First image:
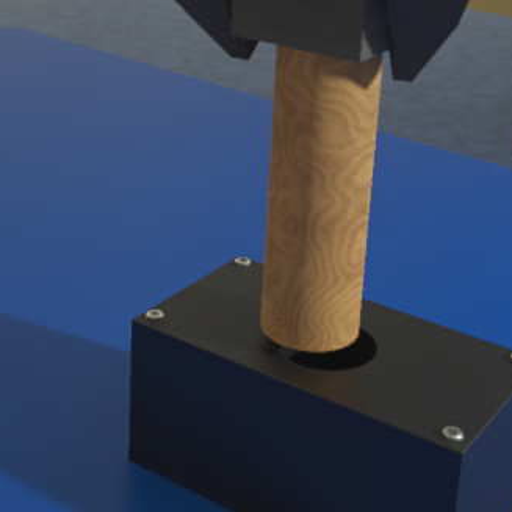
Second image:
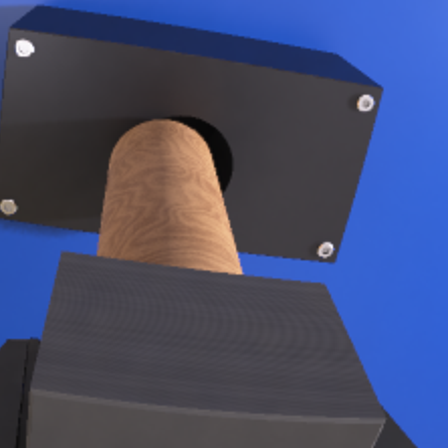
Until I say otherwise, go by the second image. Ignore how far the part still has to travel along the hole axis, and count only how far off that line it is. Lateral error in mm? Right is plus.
-5.9 mm
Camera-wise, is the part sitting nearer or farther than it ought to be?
nearer
